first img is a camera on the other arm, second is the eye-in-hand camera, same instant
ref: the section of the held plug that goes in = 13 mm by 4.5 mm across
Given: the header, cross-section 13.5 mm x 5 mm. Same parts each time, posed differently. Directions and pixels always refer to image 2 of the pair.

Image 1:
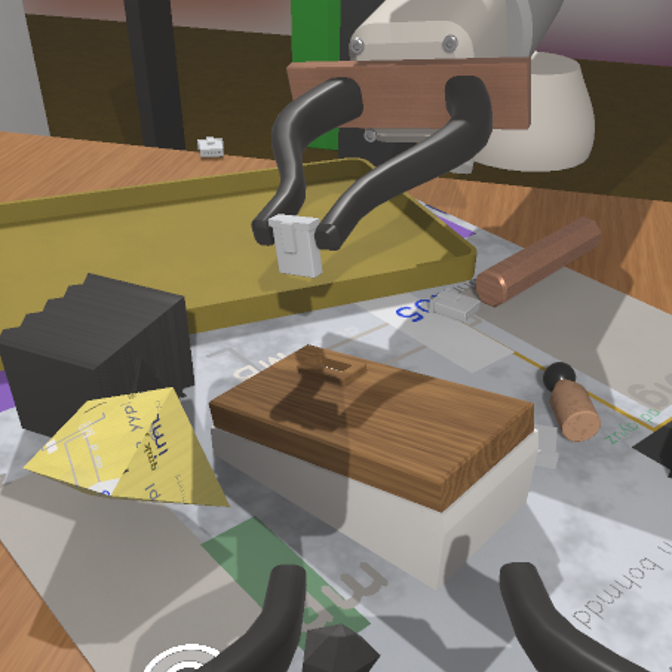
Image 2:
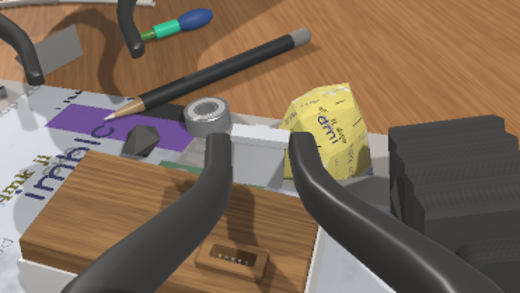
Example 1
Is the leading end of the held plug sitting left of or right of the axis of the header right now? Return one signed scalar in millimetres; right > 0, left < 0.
5.5

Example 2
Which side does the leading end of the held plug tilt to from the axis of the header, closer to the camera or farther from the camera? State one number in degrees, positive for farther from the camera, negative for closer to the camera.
0

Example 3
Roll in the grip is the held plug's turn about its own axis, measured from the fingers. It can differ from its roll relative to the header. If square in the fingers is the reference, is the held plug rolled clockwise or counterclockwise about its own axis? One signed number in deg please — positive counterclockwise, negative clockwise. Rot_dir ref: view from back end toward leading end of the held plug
-11

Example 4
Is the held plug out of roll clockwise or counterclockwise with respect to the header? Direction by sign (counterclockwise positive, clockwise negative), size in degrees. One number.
6

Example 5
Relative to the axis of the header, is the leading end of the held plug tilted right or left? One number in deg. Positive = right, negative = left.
1

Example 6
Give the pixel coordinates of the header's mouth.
(233, 255)

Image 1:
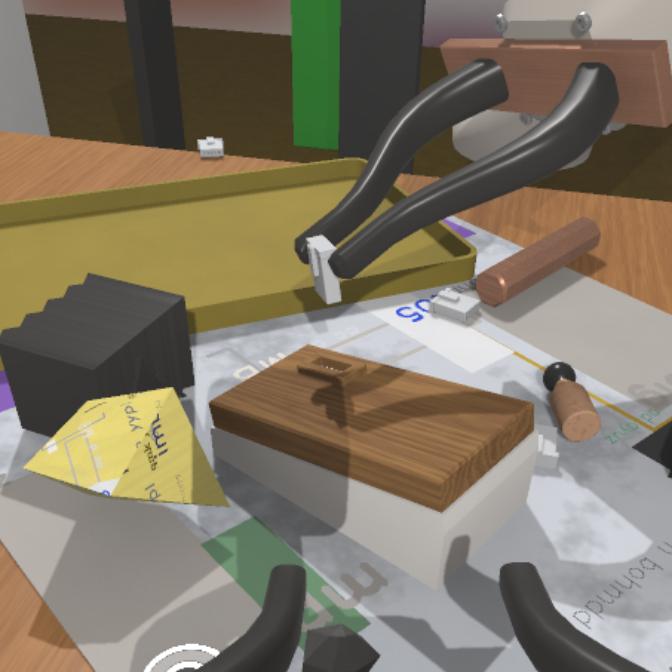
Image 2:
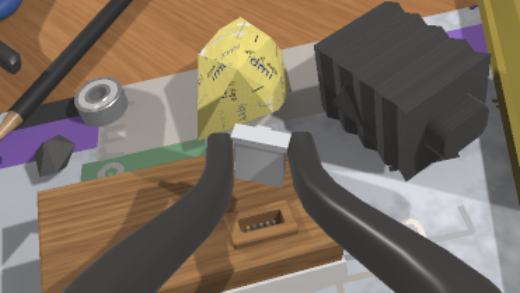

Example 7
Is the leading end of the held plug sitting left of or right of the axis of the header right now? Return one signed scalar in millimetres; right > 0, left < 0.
-0.7

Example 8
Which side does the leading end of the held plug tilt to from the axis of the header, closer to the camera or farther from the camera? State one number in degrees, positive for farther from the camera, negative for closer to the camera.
0

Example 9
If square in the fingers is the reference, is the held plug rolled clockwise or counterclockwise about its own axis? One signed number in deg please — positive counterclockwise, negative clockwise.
-16

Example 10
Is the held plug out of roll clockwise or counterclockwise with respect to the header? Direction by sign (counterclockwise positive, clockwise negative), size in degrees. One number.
-32

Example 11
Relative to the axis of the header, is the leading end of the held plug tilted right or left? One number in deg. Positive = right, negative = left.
0

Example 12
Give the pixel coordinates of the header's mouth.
(261, 221)

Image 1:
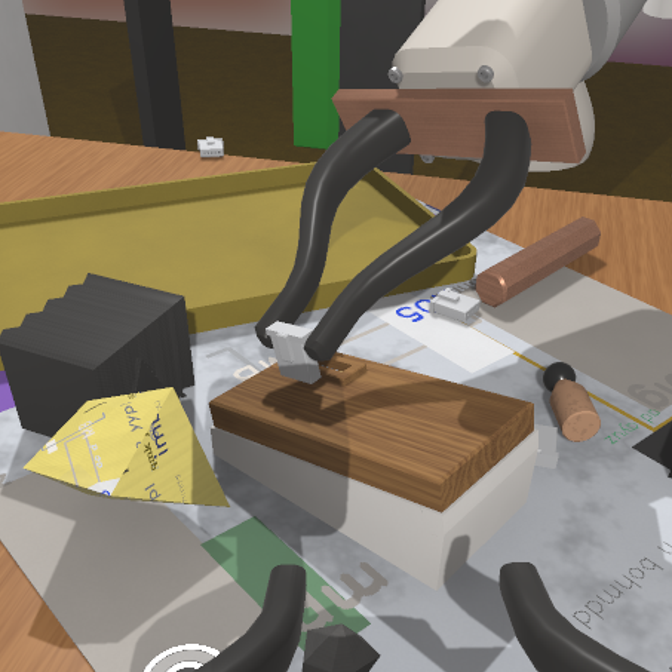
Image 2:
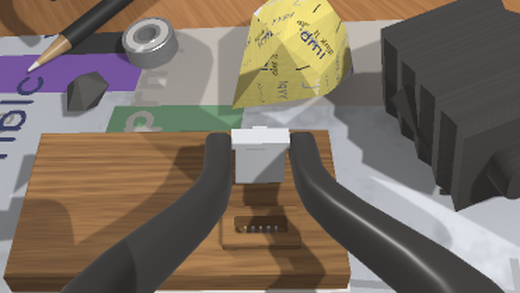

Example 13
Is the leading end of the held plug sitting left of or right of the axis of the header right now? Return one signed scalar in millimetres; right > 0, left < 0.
-1.0

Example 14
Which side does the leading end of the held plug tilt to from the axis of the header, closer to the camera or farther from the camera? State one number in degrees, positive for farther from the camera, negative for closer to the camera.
-5

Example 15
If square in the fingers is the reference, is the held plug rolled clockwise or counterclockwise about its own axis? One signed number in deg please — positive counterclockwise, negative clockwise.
0

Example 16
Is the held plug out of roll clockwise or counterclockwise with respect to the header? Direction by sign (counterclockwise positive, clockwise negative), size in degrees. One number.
0

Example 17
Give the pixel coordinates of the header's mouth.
(260, 224)
